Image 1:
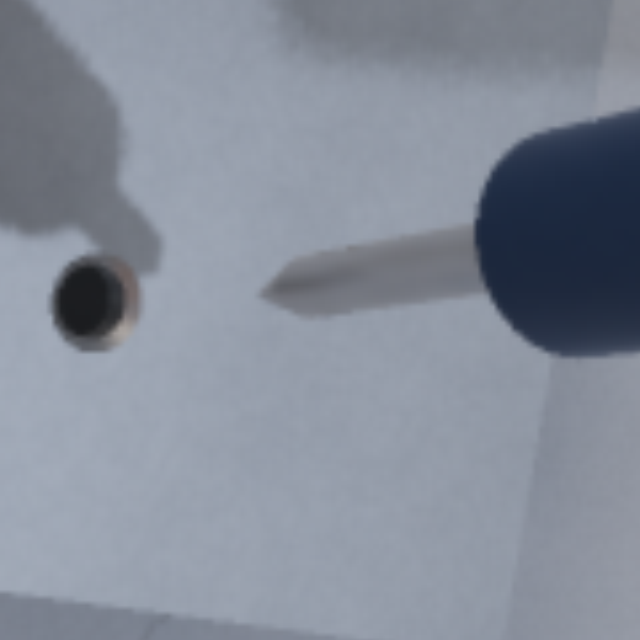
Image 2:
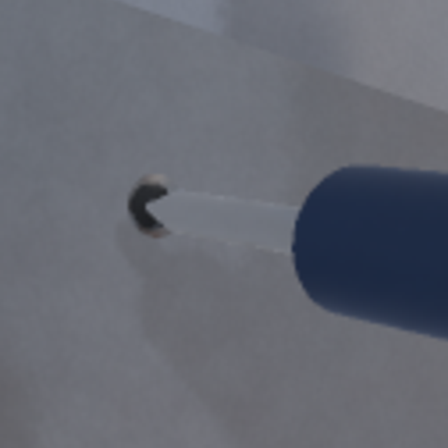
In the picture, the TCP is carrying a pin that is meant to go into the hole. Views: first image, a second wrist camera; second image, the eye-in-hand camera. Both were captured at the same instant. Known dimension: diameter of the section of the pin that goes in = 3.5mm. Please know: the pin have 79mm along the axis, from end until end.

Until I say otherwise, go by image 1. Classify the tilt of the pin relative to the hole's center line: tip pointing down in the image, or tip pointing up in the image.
down

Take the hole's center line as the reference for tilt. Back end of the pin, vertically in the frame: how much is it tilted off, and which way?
9°, up

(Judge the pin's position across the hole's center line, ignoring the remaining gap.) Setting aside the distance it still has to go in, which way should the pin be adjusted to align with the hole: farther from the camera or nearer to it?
Nearer

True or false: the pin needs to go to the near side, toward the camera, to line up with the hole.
True

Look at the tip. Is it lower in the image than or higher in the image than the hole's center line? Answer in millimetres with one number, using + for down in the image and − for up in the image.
-2.0
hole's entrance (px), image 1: [96, 302]
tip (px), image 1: [262, 294]
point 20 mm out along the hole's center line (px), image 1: [262, 332]
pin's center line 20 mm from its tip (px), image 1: [462, 261]
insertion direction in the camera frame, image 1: [-0.42, 0.00, 0.91]
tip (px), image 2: [147, 206]
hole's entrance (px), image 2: [156, 205]
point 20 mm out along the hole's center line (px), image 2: [283, 187]
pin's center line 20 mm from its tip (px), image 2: [282, 228]
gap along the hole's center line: 9.0 mm
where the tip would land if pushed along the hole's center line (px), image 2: [97, 213]
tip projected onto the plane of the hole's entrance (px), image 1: [189, 283]

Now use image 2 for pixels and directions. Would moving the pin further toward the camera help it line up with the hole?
No

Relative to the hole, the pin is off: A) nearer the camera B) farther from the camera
A
